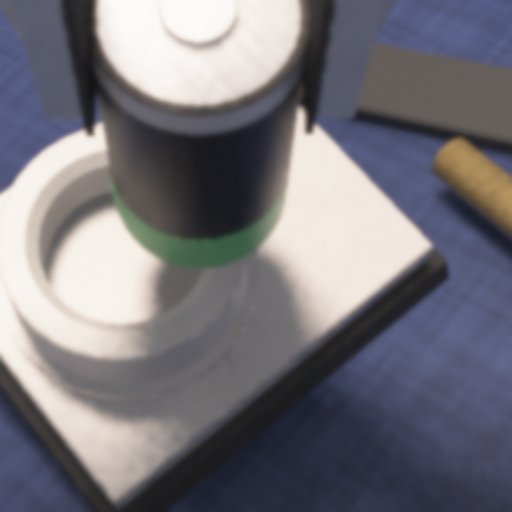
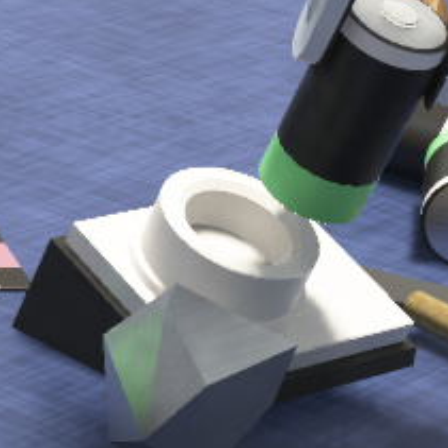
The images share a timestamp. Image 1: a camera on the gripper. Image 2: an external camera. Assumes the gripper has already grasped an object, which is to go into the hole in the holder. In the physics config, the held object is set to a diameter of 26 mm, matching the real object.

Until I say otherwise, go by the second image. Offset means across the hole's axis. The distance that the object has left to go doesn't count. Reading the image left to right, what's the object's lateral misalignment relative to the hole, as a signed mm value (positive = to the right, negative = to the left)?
+10.9 mm
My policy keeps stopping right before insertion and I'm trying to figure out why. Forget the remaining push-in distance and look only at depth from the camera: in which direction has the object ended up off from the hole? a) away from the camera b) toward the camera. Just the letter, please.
a
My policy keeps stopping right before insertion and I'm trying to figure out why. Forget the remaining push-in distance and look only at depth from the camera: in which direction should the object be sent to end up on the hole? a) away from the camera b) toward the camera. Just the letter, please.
b
